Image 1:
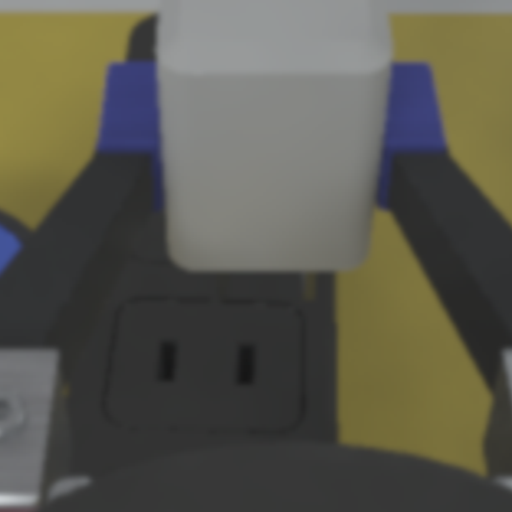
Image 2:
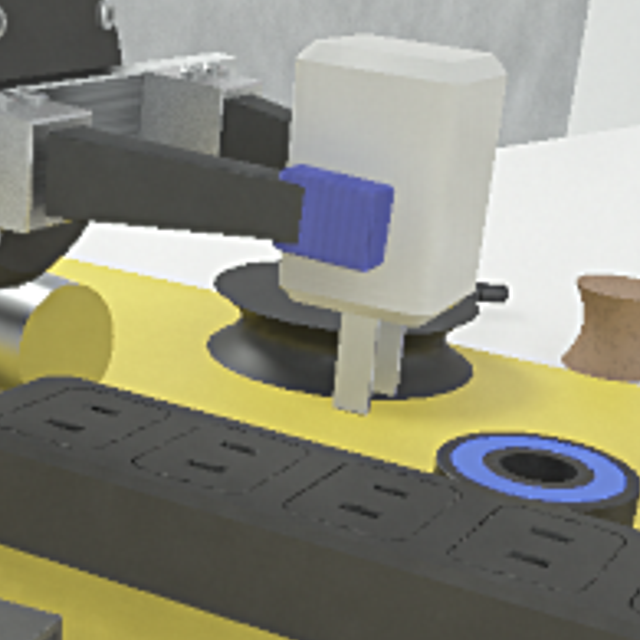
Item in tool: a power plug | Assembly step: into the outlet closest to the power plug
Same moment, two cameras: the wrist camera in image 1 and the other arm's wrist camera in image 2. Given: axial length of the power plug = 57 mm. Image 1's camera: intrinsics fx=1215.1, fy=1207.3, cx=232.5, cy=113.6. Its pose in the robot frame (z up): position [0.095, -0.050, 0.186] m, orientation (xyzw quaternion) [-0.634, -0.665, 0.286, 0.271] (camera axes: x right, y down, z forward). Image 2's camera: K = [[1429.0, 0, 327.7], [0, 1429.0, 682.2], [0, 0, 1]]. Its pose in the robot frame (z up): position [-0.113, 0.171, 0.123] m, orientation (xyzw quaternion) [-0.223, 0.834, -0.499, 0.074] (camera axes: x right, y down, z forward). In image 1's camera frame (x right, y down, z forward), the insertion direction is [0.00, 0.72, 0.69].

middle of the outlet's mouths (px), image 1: (206, 362)
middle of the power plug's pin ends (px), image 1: (265, 284)
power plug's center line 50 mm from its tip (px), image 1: (271, 25)
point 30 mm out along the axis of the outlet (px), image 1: (203, 241)
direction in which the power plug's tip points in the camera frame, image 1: [0.00, 0.72, 0.69]
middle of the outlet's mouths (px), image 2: (374, 499)
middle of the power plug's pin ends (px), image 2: (364, 402)
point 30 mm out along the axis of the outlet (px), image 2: (394, 341)
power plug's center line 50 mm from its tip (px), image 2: (400, 96)
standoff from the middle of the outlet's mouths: 21.1 mm
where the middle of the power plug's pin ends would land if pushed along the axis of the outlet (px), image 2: (351, 514)
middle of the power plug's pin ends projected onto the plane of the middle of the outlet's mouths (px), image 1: (263, 366)
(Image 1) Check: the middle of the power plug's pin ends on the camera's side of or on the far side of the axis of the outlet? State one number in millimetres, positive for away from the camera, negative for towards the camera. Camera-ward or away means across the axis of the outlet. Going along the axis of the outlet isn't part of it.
-0.8
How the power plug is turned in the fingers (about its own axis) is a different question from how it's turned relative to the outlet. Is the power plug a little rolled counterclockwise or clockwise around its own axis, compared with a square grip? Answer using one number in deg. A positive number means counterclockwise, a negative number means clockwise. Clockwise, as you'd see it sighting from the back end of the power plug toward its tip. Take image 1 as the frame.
0
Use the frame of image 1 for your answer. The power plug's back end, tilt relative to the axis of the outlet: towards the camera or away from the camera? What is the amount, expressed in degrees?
0 degrees
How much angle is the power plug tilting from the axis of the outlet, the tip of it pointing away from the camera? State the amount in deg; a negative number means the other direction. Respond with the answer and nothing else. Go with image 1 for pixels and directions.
0
